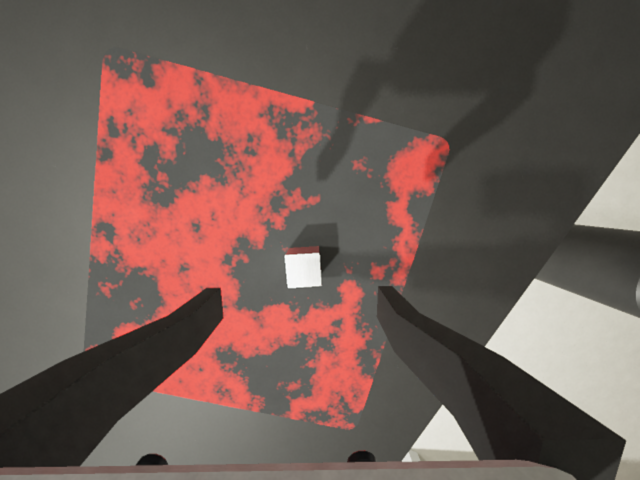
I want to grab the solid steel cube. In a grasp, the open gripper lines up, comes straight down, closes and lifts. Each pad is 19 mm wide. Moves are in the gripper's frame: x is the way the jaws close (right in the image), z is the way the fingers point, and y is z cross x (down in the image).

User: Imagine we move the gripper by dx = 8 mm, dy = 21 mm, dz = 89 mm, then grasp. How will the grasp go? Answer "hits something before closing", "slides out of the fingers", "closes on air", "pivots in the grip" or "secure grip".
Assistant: secure grip
